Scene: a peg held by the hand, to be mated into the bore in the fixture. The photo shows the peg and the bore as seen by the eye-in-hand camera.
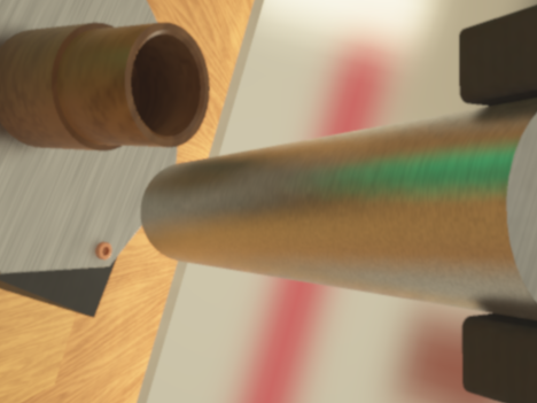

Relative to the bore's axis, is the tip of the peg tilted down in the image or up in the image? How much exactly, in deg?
down, 6°
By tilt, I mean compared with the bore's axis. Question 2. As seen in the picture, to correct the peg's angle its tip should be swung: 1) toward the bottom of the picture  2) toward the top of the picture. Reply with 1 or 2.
2
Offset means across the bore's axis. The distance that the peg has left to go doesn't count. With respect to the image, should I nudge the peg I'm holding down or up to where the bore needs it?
up
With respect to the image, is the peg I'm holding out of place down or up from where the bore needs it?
down
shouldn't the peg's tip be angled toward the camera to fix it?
yes
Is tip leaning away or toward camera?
away
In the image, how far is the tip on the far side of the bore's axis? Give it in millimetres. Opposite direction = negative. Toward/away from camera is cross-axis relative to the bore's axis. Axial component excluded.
0.2
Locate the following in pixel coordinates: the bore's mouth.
(170, 85)
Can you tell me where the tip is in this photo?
(188, 212)
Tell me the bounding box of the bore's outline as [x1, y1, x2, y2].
[133, 33, 202, 136]
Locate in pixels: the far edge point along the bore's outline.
(203, 90)
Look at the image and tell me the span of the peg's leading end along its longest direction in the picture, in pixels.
99 px
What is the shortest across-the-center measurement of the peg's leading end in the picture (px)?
92 px
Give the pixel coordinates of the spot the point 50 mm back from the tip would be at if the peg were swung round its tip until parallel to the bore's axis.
(339, 229)
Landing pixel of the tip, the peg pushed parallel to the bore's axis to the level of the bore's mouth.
(167, 209)
